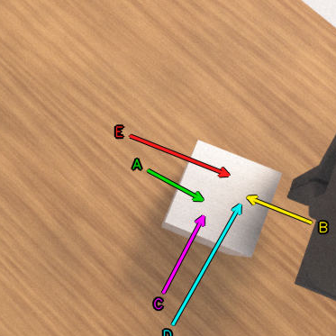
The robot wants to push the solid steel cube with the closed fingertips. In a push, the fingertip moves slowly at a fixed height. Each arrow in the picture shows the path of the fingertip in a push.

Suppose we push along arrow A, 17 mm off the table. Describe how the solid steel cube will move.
It slides along with almost no turn.
